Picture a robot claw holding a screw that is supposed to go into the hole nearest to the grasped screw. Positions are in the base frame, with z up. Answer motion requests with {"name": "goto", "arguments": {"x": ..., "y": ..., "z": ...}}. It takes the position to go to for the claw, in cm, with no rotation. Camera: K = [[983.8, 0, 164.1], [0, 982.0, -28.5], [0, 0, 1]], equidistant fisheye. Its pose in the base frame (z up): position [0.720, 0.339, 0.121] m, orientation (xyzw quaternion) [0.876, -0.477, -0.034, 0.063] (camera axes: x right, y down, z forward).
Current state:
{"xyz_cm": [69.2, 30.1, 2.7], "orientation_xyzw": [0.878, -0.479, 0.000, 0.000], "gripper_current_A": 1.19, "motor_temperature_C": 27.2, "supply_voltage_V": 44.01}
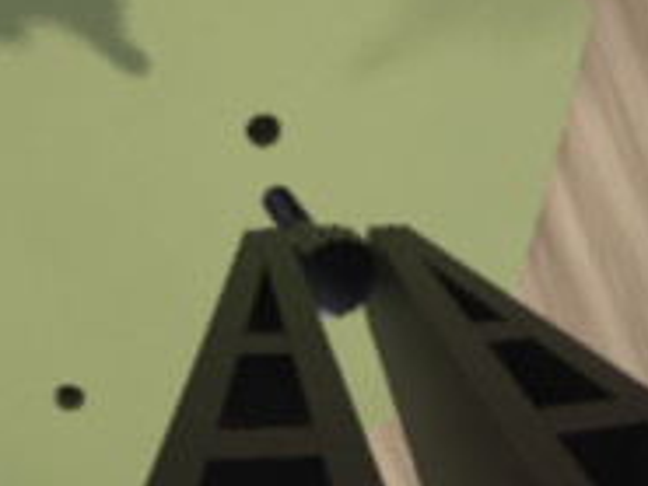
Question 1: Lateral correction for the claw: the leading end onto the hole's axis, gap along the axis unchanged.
{"name": "goto", "arguments": {"x": 69.4, "y": 30.2, "z": 2.7}}
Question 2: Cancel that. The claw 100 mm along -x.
{"name": "goto", "arguments": {"x": 59.2, "y": 30.1, "z": 2.7}}
